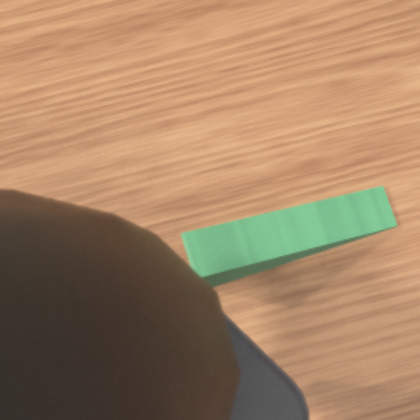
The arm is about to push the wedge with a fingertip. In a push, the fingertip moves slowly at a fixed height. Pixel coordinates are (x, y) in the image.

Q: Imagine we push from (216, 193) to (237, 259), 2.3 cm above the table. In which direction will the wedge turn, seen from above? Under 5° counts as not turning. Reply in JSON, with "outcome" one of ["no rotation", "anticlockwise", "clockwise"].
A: {"outcome": "anticlockwise"}
